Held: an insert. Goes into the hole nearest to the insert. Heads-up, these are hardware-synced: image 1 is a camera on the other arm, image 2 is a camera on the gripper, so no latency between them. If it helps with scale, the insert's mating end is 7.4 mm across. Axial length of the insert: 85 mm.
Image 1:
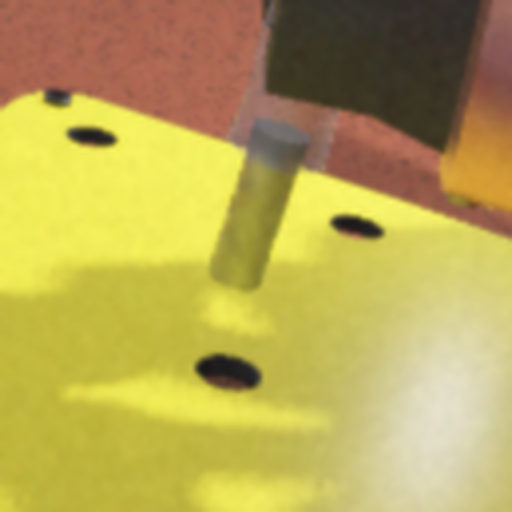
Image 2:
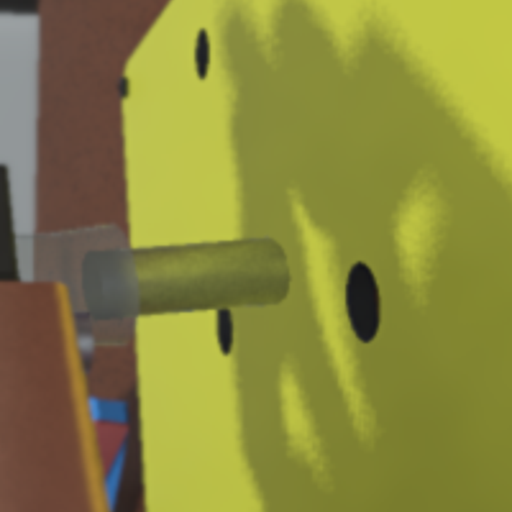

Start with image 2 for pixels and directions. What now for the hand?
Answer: Swing the insert's back end 4° up in the image and 7° farther from the camera, pivoting on its leading end. Move the insert 3.6 mm down in the image and 3.8 mm farther from the camera. Then guide it straight in.
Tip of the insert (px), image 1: (233, 277)
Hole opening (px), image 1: (228, 372)
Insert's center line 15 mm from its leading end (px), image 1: (267, 175)
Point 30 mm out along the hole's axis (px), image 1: (271, 168)
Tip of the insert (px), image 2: (274, 270)
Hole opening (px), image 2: (362, 301)
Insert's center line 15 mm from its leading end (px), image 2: (146, 281)
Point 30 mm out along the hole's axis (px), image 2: (103, 303)
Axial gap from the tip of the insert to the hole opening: 11.4 mm
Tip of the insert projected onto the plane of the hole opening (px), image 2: (374, 269)
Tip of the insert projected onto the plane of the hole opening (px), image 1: (218, 351)

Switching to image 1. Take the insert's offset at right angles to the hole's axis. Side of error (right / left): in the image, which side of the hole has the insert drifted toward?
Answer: Left

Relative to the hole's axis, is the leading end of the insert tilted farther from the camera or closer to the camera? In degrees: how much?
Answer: 5° closer
